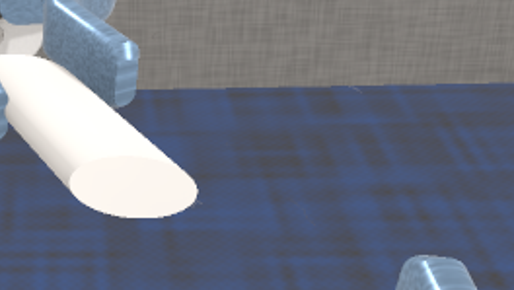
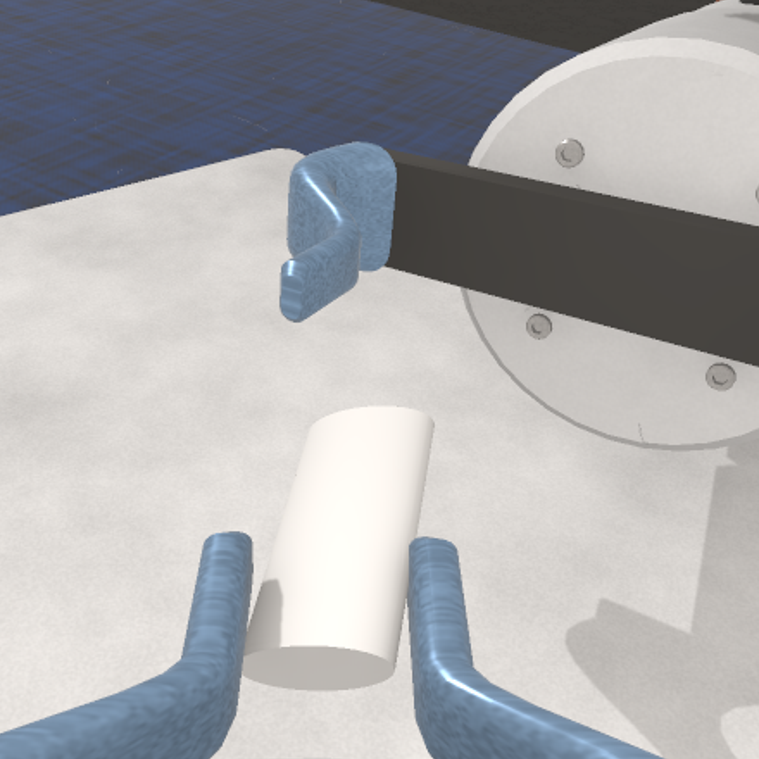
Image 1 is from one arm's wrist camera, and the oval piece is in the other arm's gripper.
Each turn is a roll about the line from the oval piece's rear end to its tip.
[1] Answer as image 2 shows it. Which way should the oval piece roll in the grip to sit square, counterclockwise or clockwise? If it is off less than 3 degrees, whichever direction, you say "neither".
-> Clockwise
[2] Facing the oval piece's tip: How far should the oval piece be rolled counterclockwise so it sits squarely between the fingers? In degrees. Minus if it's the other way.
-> +20
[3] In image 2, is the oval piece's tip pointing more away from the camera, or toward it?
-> Away
